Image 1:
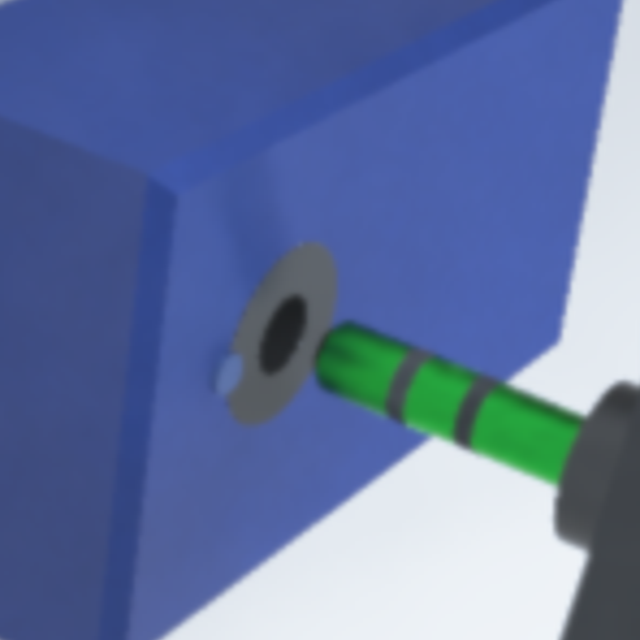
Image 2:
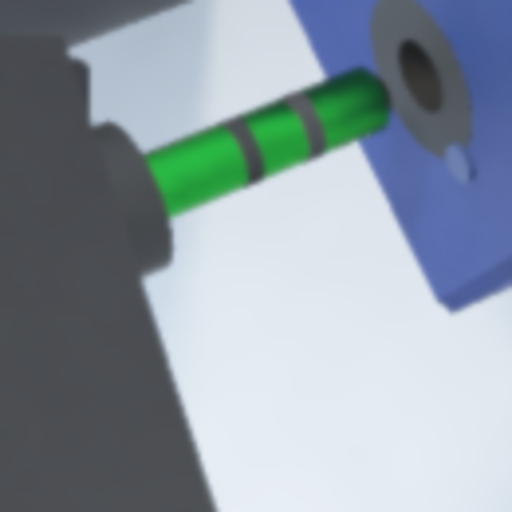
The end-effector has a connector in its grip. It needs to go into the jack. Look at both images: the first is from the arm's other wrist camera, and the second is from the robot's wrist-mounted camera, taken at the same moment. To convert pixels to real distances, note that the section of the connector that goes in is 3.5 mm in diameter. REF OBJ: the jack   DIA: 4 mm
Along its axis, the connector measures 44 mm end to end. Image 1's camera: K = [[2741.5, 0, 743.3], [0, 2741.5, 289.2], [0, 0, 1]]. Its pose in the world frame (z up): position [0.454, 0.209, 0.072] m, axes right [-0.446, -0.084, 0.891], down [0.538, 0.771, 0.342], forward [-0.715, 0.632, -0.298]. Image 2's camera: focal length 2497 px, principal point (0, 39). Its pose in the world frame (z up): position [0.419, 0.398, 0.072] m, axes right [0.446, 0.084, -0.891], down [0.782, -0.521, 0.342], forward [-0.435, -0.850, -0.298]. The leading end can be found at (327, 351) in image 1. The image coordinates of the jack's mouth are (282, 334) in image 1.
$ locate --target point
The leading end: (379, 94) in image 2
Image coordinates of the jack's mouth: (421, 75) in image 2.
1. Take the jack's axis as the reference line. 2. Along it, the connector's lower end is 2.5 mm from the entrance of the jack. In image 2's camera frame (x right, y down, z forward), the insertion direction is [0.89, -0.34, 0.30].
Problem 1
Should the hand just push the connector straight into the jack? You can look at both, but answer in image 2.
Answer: Yes. It's lined up and straight, so push it straight in.
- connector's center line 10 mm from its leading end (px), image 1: (517, 429)
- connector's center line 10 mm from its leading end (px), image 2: (206, 166)
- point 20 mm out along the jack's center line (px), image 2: (70, 220)
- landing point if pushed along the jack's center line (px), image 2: (420, 77)
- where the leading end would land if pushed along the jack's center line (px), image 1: (282, 332)
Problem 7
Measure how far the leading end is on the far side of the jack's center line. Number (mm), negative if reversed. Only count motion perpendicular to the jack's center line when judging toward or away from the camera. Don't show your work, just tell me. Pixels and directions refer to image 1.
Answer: 0
